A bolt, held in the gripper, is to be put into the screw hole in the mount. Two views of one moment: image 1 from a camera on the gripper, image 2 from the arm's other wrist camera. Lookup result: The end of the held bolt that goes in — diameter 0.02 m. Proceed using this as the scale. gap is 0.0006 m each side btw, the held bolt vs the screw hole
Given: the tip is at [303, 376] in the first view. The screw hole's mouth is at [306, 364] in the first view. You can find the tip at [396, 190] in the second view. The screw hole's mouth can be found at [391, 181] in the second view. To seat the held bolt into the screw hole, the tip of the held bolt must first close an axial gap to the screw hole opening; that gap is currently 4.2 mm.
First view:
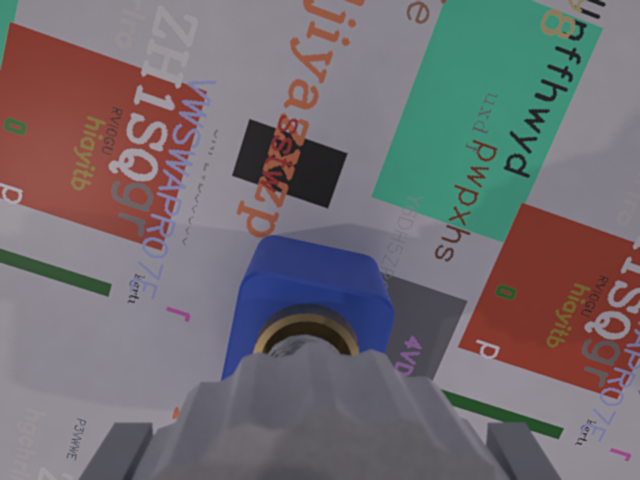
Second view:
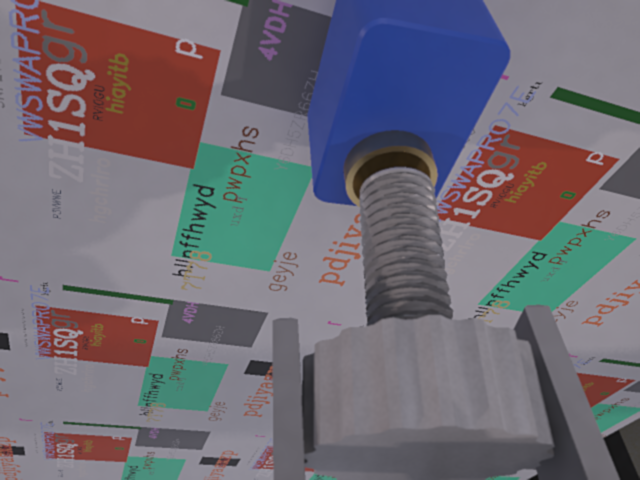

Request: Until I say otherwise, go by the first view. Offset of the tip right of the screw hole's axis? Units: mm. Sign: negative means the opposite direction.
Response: -0.5
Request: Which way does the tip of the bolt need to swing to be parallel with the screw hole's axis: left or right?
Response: right
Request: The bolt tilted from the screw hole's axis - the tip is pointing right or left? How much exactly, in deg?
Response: 3.2° left
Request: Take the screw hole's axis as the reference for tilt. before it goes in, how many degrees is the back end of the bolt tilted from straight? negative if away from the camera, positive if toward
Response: +6.6°
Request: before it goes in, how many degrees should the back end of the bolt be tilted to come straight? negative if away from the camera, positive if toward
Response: -6.6°
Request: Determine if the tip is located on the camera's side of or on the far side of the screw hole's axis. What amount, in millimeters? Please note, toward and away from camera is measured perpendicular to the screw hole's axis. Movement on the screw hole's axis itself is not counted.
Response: 0.8 mm to the far side
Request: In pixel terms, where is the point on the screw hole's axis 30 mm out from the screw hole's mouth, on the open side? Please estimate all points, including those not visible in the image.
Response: [302, 443]
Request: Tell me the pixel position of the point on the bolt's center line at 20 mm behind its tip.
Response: [307, 417]
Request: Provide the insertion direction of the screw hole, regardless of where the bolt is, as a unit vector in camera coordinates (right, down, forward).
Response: [0.00, -0.24, 0.97]
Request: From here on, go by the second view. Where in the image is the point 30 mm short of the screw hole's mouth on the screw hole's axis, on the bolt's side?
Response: [410, 269]
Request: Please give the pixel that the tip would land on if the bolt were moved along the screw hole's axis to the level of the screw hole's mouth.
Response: [393, 179]
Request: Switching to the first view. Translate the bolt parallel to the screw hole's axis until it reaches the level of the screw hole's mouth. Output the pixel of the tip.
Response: [304, 367]
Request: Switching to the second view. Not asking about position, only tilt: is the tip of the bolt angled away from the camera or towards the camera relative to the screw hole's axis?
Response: towards
